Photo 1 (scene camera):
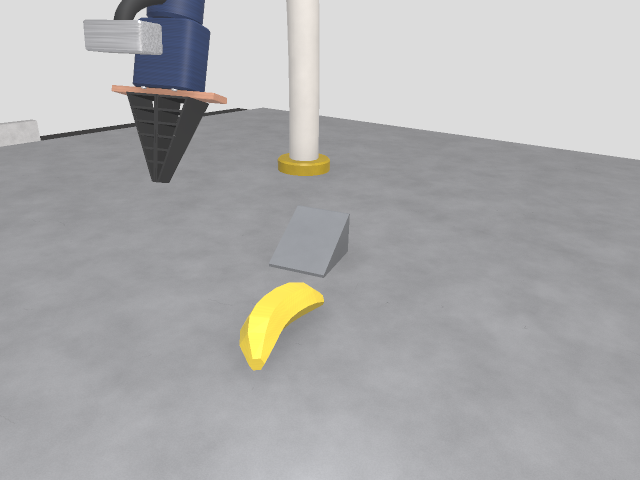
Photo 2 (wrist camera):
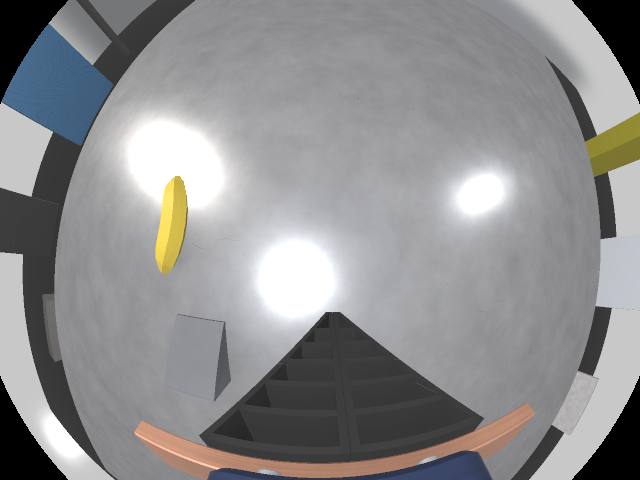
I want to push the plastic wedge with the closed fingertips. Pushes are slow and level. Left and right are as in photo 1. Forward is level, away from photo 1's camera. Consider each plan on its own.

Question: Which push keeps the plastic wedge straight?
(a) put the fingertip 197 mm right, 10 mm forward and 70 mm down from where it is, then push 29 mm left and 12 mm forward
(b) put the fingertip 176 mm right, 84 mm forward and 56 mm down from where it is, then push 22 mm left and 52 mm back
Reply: (b)

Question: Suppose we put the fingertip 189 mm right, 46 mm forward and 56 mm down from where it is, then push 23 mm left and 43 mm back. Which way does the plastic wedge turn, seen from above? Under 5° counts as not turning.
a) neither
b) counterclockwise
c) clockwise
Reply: c

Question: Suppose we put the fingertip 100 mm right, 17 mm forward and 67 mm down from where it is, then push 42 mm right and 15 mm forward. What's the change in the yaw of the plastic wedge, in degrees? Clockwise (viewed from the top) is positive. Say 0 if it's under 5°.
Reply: 29

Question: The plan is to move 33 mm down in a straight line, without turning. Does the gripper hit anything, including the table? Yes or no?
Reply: No

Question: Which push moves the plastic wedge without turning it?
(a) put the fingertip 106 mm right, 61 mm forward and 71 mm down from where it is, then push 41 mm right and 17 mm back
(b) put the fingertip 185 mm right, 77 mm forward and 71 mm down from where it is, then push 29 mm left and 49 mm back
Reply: (b)

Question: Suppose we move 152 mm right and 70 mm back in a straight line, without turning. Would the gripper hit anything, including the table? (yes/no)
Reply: no
